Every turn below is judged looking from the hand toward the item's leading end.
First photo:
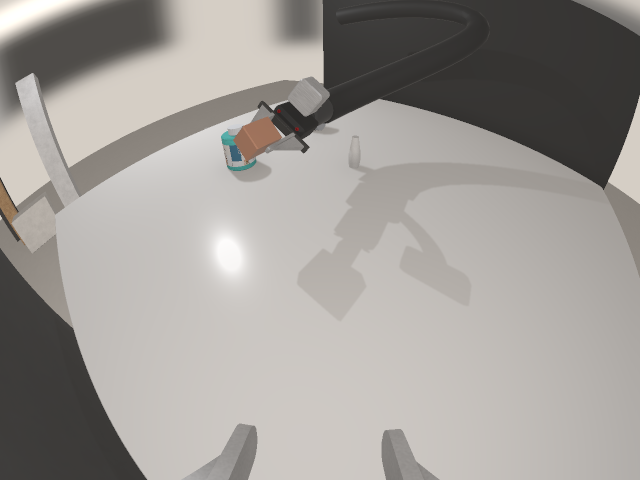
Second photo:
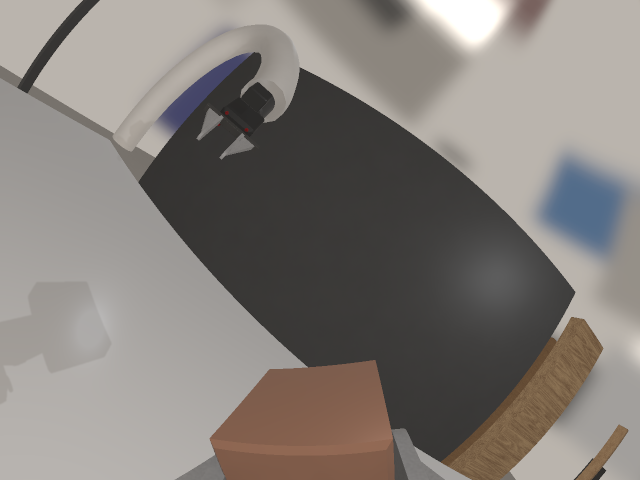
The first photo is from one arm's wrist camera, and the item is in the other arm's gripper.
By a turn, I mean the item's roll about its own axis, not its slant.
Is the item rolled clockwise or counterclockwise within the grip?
counterclockwise

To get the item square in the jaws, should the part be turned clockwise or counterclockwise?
clockwise

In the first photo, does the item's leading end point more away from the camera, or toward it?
toward
